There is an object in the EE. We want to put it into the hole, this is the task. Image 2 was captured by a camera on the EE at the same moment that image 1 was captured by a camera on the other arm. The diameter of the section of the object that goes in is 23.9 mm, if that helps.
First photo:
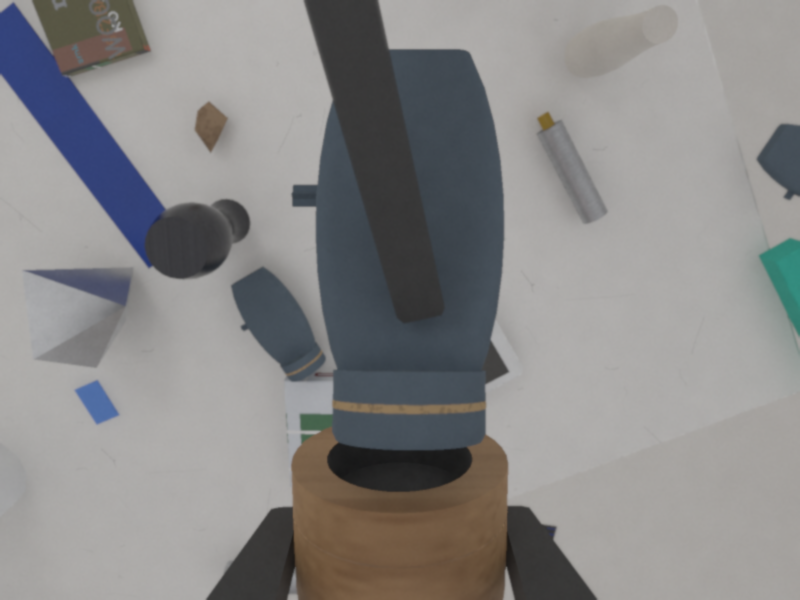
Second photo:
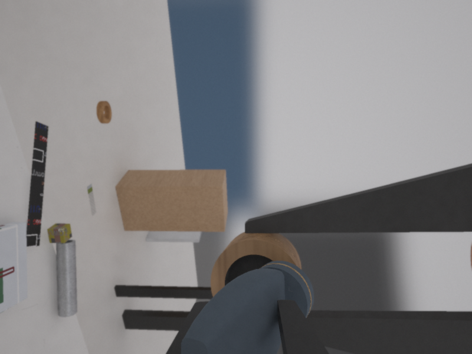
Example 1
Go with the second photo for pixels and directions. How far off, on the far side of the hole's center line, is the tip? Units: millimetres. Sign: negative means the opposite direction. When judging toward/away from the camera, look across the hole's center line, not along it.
-4
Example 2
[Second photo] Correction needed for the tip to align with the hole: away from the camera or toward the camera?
away
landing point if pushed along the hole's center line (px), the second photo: (284,282)
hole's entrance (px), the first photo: (399,455)
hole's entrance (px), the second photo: (255,285)
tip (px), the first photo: (408,438)
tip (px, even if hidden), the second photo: (283,290)
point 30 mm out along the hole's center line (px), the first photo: (398,290)
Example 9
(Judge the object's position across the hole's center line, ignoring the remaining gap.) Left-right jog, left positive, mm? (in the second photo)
11 mm
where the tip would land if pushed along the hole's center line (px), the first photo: (409,489)
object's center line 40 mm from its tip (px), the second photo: (238,338)
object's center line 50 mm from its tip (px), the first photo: (409,130)
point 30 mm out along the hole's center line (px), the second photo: (244,317)
